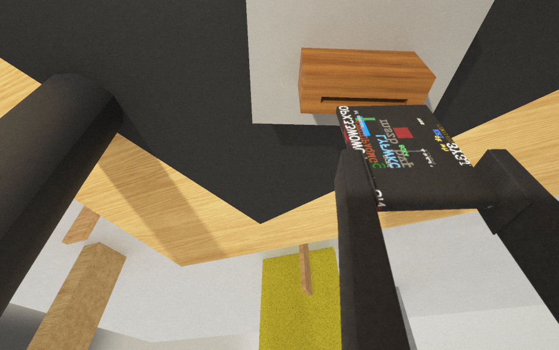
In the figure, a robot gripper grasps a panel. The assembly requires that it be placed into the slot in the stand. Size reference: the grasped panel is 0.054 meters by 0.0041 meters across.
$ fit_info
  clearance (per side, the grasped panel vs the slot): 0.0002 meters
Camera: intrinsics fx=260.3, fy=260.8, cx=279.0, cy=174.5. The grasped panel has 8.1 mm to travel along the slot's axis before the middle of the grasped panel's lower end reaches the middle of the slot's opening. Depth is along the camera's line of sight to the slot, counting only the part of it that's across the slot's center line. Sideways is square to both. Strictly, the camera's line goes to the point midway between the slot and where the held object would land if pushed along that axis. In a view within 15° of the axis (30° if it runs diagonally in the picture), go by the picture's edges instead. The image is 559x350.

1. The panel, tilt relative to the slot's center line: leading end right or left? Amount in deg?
2° left

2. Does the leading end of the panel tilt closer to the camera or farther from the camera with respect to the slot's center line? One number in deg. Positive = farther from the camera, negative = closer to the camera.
-1

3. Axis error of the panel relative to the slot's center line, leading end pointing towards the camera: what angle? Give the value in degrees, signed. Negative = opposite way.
1

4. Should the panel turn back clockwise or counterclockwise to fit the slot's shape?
clockwise

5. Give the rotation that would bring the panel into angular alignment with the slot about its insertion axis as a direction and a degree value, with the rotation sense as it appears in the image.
clockwise 2 deg
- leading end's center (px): [380, 108]
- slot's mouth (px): [364, 101]
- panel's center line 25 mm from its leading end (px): [394, 134]
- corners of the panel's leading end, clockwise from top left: [336, 106], [425, 104], [423, 110], [335, 112]
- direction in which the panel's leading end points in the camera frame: [-0.04, -0.73, 0.68]
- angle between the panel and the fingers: 2°
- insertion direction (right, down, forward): [0.00, -0.73, 0.68]
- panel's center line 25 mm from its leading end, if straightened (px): [392, 134]
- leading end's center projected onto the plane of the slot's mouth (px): [377, 101]
